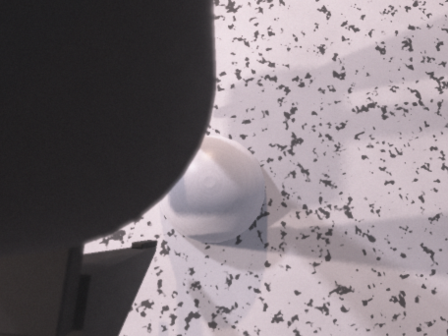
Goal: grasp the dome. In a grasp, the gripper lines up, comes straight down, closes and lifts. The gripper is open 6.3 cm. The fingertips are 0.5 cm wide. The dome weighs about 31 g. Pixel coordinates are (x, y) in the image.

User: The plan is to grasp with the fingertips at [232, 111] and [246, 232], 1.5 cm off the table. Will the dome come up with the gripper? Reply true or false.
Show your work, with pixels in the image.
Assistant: Way in: clear.
The fingers overlap it by 1.1 cm from their tips.
They meet a corner or a slope.
That's too steep for friction to hold.
Answer: false
